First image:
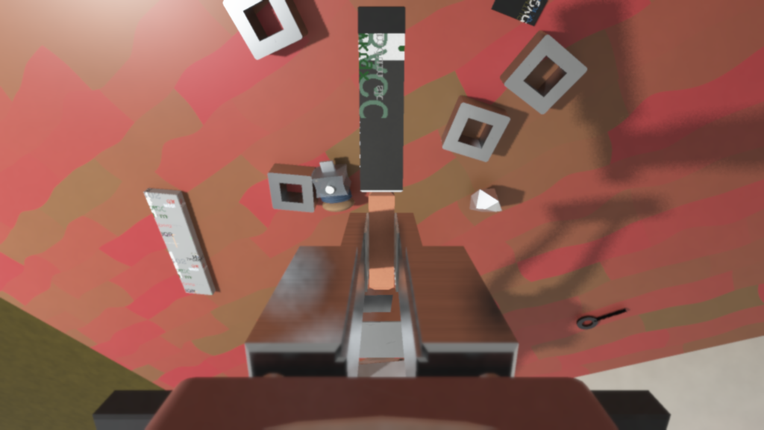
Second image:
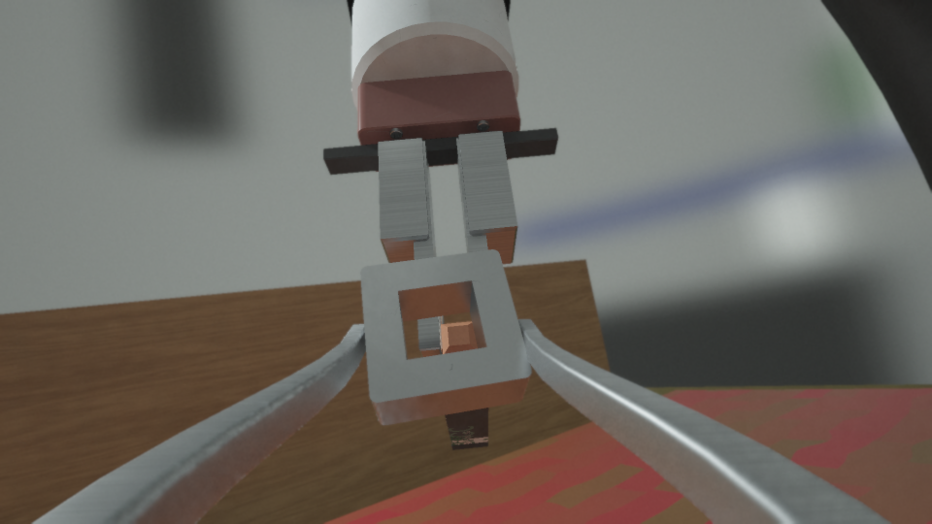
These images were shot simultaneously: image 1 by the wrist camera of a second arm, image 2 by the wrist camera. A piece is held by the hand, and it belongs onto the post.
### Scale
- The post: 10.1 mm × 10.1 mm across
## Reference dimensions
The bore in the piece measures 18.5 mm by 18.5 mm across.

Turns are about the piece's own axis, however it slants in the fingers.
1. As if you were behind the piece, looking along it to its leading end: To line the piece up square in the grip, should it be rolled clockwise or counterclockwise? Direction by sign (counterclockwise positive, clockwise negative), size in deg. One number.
-8
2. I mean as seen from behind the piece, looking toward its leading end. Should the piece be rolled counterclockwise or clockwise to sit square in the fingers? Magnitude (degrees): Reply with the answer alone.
Clockwise, 8°
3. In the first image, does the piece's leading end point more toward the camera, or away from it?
Toward
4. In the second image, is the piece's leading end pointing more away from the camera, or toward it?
Away
